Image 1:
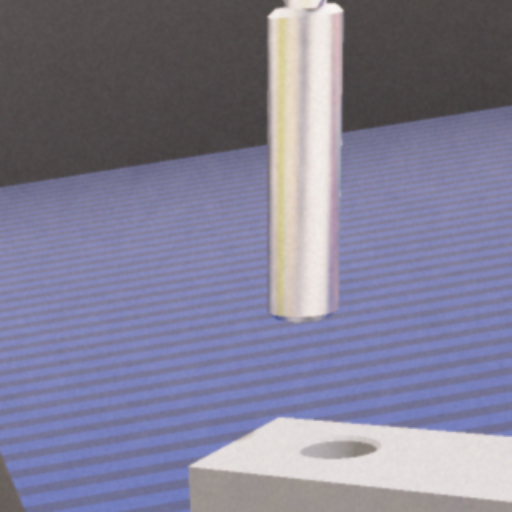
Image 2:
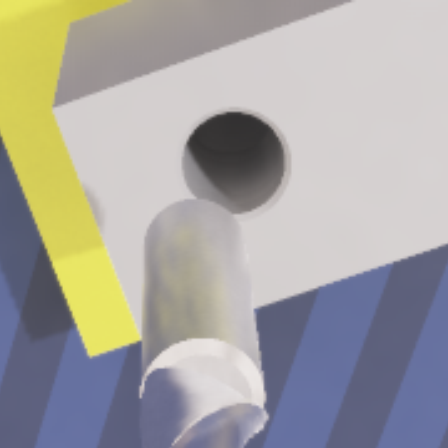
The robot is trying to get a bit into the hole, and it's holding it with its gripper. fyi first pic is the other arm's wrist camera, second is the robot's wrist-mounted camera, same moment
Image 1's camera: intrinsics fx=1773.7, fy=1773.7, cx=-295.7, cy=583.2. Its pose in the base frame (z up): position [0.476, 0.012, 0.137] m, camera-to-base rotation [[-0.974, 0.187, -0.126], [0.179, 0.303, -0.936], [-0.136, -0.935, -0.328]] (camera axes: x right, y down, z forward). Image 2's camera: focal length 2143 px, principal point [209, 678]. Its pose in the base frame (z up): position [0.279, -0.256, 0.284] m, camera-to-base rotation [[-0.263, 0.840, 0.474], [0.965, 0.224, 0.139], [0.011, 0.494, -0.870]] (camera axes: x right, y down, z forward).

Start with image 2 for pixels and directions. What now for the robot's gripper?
Move the bit 4.5 mm right and 2.2 mm to the near side. Then slide it straight in.
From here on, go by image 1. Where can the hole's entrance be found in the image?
[338, 447]
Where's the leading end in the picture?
[302, 316]
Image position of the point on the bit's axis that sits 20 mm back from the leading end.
[303, 183]
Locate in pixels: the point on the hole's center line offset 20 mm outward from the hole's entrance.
[335, 319]
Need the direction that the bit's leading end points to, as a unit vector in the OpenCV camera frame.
[0.10, 0.94, 0.32]
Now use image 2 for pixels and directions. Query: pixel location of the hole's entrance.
[233, 165]
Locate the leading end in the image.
[194, 246]
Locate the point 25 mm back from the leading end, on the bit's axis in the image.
[198, 324]
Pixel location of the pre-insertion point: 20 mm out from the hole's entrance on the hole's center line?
[237, 222]
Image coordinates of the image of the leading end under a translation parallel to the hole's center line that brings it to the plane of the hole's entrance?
[193, 186]
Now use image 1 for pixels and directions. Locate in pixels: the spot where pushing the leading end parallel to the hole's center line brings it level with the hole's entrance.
[305, 445]
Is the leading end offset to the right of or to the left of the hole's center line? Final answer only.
left
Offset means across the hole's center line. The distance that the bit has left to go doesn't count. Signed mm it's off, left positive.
4.7 mm
